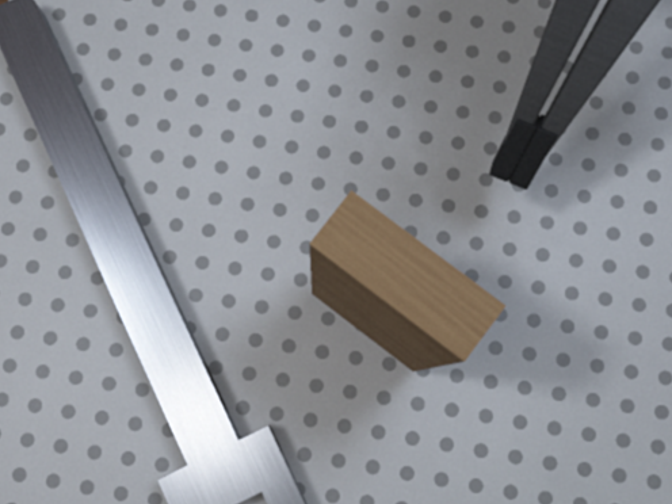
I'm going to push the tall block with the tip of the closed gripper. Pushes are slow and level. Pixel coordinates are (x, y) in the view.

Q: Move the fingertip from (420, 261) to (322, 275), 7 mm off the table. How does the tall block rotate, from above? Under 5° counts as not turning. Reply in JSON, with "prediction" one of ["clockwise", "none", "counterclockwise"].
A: {"prediction": "counterclockwise"}

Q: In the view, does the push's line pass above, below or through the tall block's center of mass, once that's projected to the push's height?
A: Above it

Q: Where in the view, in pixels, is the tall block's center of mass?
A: (388, 298)
